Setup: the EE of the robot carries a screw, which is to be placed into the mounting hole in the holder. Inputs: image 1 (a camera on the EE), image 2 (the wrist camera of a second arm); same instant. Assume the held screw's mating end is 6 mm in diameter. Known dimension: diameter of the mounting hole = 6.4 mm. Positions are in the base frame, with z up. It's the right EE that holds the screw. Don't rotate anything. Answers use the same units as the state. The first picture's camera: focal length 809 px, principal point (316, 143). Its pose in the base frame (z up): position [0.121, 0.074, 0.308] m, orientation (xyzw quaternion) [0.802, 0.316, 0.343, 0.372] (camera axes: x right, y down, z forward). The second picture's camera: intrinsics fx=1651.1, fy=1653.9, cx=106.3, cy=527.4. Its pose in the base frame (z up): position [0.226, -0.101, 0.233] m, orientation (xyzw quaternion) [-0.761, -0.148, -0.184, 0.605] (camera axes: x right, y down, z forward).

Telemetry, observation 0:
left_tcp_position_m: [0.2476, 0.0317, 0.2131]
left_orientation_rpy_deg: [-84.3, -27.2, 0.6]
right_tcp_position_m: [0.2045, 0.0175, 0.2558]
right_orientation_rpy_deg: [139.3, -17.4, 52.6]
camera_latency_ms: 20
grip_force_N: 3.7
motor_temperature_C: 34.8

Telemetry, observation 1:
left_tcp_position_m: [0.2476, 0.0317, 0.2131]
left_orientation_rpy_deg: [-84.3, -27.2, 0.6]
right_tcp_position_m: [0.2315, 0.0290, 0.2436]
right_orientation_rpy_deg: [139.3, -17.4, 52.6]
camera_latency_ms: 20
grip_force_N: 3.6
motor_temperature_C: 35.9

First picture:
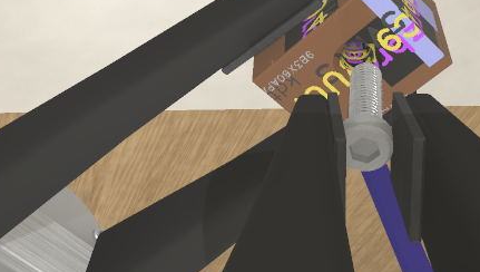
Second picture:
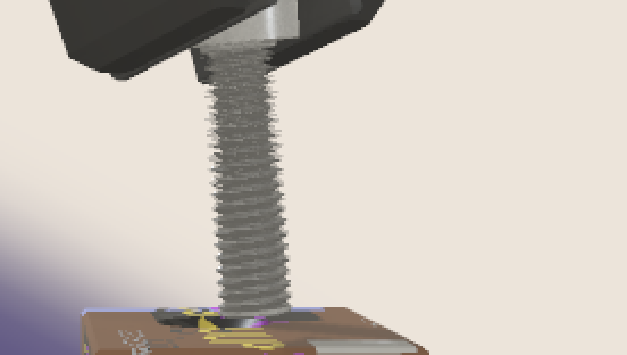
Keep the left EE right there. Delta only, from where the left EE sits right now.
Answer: [0.0000, 0.0000, 0.0000]

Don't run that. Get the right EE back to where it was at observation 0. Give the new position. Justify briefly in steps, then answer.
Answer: Now at [0.2315, 0.0290, 0.2436]
Move by [-0.0270, -0.0115, 0.0122]
x: 0.2315 - 0.0270 = 0.2045
y: 0.0290 - 0.0115 = 0.0175
z: 0.2436 + 0.0122 = 0.2558
Answer: [0.2045, 0.0175, 0.2558]
